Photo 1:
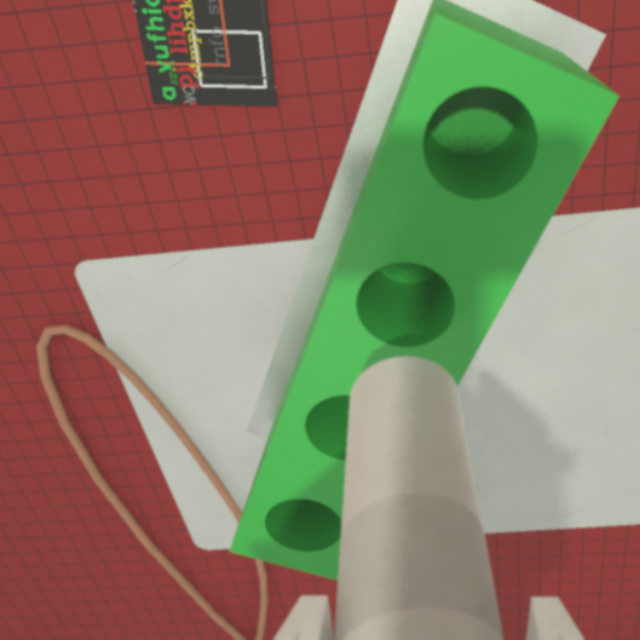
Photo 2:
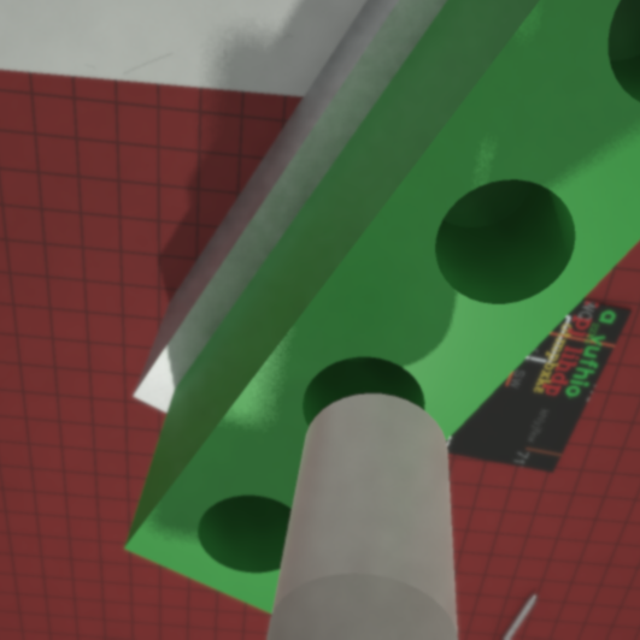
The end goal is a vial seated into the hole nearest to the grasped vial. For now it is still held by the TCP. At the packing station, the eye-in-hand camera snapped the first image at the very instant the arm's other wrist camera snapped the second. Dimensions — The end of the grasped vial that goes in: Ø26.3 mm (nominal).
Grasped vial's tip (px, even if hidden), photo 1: [404, 398]
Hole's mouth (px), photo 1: [405, 306]
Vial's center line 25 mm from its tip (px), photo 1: [409, 477]
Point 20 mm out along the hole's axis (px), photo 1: [402, 349]
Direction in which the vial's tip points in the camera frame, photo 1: [-0.06, -0.48, 0.87]
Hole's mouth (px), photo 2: [363, 407]
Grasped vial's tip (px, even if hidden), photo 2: [375, 448]
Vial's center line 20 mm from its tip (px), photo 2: [370, 528]
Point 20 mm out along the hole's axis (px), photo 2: [365, 469]
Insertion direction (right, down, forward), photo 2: [0.02, -0.50, 0.87]
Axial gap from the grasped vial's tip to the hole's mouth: 0.026 m
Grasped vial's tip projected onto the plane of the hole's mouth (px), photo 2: [371, 368]
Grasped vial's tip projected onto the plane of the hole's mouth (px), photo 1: [408, 338]

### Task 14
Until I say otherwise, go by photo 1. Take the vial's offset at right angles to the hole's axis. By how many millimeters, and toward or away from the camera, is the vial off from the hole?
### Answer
10 mm away from the camera.

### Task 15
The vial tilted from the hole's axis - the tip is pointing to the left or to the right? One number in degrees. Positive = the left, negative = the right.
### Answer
+5

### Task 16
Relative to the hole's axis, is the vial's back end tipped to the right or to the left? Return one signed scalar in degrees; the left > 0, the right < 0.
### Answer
-5

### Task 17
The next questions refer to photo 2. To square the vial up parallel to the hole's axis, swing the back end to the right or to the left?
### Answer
Right

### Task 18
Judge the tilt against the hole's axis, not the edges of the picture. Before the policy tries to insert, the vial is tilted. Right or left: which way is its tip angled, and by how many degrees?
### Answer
Right, 4 degrees
